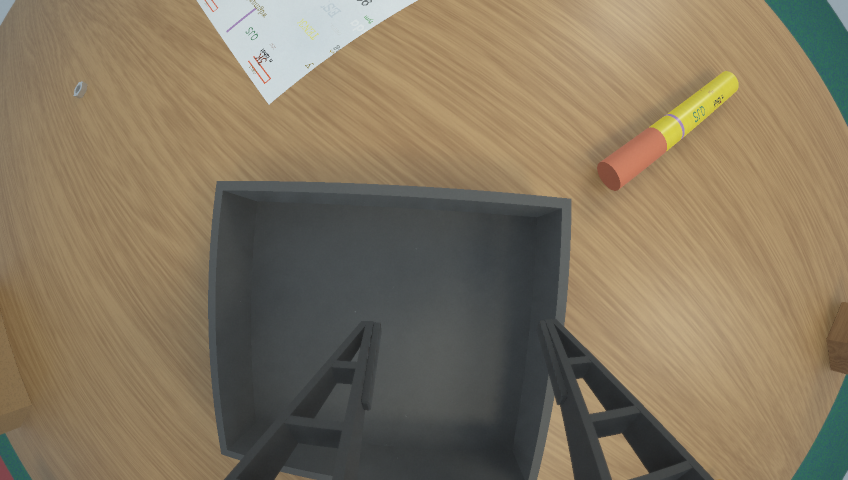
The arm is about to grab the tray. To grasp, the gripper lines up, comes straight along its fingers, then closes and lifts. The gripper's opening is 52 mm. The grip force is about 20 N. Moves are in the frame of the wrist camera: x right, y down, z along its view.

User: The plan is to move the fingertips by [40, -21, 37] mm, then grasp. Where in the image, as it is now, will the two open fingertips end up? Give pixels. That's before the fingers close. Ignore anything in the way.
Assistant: [485, 257] and [593, 256]

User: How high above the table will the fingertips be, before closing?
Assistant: 9 mm

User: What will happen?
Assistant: It's held firmly, and lifts cleanly.

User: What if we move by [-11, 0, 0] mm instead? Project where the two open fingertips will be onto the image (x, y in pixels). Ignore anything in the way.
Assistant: [348, 325] and [505, 326]

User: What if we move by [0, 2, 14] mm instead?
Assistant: [386, 321] and [524, 320]
